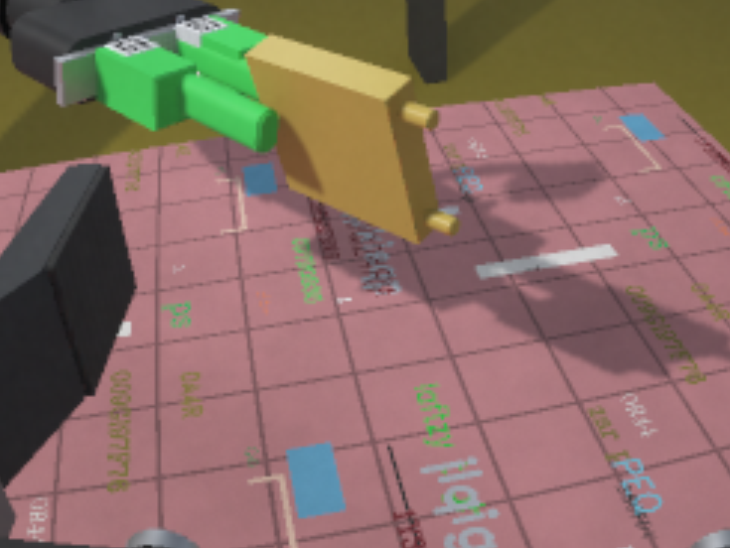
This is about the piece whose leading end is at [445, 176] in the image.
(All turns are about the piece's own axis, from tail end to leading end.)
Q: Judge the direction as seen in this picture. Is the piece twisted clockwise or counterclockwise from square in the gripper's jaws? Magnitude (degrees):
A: Counterclockwise, 20°
